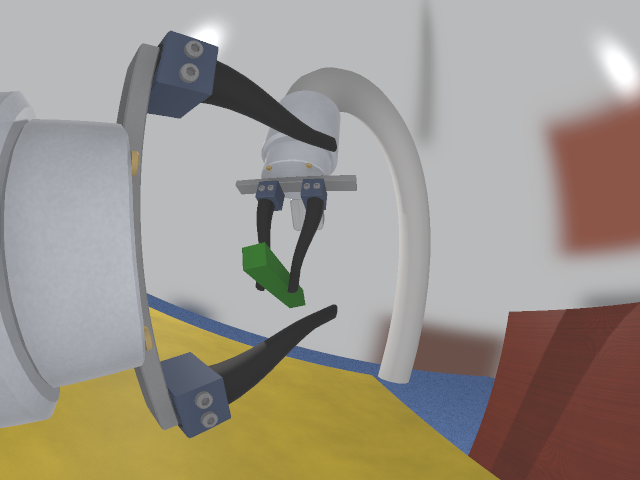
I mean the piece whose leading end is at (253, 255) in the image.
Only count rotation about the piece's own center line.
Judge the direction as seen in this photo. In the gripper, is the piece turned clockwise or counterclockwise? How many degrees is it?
15° counterclockwise

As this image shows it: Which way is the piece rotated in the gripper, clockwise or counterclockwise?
counterclockwise

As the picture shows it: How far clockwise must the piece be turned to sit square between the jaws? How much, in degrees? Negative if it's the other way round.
15

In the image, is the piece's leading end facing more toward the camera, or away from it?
toward

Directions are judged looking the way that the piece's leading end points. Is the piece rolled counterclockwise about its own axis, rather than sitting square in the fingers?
no
